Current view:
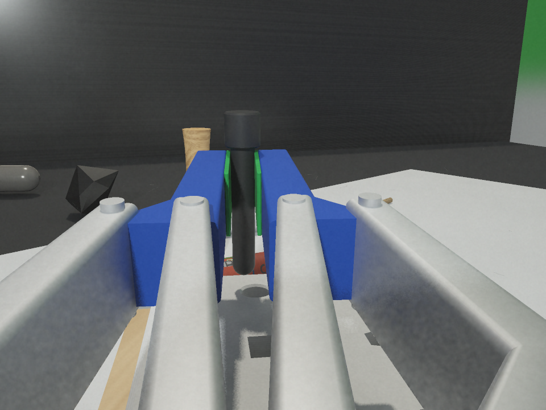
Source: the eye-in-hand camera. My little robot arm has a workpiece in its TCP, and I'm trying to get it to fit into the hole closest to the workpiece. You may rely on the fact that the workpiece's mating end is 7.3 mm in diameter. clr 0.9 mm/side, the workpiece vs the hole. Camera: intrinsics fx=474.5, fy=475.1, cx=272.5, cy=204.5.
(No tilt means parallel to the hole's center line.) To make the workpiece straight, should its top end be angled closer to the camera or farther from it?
It should be angled farther from the camera.
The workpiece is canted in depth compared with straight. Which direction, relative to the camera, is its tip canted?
Away from the camera
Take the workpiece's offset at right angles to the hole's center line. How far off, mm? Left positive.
4 mm
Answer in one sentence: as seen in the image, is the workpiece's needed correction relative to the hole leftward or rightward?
Its needed correction is rightward.
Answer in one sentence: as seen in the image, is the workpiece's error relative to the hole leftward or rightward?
Its error is leftward.
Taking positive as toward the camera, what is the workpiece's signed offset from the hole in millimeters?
-2 mm
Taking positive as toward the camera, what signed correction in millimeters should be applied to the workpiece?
+2 mm
